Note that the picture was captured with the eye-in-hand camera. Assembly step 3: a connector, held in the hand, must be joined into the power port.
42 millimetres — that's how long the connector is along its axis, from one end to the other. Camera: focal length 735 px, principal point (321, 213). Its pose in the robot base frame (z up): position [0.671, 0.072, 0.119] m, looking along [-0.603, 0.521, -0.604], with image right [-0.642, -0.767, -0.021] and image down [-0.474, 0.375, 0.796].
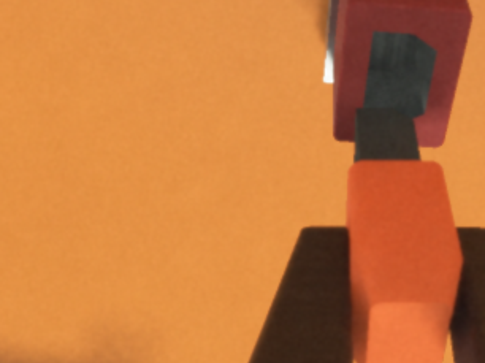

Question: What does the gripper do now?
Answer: Turn the connector 4° clockwise, as seen from its tail end. Shift the connector 0.004 m to the right and 0.012 m toward the viewer. Then slide it straight in.
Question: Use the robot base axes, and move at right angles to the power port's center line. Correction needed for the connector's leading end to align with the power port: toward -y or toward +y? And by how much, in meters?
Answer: 0.009 m -y
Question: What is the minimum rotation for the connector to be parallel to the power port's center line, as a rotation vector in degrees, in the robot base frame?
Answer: [-1, 1, 0]
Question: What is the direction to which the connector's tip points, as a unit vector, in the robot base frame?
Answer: [-0.13, 0.15, -0.98]
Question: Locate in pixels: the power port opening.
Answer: (398, 81)
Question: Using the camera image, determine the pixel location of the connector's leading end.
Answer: (382, 147)
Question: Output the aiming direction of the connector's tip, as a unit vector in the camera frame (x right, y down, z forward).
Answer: [-0.01, -0.67, 0.75]
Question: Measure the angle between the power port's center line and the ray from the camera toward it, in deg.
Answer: 32
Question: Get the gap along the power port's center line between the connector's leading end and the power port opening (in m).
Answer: 0.001
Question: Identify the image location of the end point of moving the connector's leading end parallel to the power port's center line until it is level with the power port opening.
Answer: (382, 143)
